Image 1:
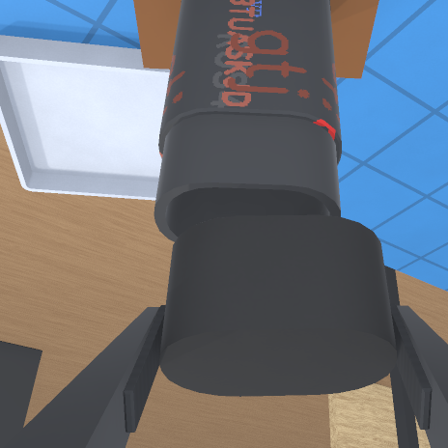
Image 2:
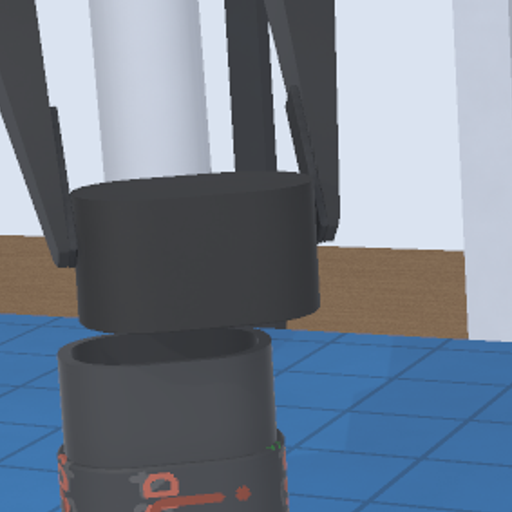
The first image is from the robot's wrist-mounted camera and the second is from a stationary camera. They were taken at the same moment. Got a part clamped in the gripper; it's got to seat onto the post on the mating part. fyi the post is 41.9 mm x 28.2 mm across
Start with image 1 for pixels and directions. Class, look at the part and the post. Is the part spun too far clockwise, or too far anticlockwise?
anticlockwise
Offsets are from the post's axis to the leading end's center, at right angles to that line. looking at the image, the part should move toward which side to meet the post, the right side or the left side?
the left side
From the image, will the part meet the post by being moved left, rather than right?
Yes
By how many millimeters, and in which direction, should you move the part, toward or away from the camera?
4.4 mm toward the camera
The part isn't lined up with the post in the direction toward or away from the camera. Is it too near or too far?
Too far
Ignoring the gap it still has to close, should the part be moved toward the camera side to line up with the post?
Yes
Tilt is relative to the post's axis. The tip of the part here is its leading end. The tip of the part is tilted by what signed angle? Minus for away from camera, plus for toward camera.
-2°
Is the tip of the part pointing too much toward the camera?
No
